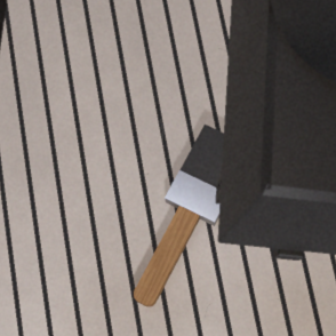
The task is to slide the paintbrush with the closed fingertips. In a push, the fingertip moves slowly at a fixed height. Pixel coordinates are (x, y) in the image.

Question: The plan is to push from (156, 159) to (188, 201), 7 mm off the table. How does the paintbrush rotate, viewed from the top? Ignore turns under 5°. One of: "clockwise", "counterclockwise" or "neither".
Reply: neither
